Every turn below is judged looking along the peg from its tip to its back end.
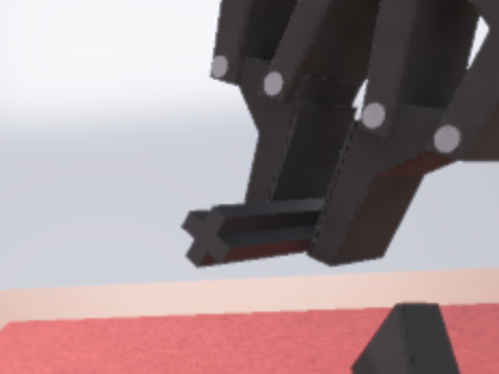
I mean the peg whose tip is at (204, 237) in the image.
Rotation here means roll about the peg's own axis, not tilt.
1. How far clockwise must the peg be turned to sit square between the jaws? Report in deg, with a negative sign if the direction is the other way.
-15
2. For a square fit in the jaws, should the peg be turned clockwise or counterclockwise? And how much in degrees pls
15° counterclockwise
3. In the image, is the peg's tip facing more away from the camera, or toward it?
Toward
